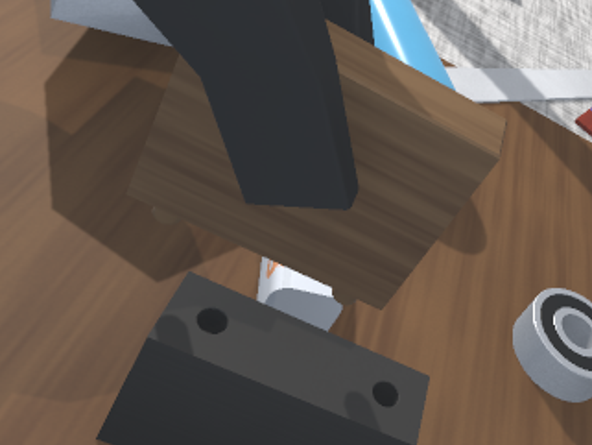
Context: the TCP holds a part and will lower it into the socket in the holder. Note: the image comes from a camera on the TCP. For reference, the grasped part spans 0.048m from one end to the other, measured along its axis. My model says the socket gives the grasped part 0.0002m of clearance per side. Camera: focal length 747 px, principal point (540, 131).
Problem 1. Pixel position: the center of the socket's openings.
(302, 358)
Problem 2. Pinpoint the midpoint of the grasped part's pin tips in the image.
(258, 256)
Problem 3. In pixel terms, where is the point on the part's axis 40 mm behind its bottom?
(346, 102)
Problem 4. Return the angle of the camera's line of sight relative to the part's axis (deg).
38.9°
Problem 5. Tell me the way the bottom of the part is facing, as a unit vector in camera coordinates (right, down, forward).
[-0.53, 0.66, 0.53]
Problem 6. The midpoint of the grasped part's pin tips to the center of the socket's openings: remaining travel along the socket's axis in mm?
9 mm
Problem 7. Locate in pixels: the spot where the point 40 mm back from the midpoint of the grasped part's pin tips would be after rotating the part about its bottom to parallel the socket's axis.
(352, 89)
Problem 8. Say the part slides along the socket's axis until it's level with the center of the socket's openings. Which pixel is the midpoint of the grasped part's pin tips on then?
(240, 287)
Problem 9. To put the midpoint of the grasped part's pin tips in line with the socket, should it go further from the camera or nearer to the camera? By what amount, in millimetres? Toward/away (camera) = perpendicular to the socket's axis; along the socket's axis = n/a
Nearer, 7 mm
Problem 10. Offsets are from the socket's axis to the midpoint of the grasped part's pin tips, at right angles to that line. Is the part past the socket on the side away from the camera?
Yes
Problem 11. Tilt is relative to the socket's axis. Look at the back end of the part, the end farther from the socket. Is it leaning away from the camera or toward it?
Toward it
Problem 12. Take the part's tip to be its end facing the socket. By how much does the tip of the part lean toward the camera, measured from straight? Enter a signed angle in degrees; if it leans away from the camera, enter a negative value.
-5.3°
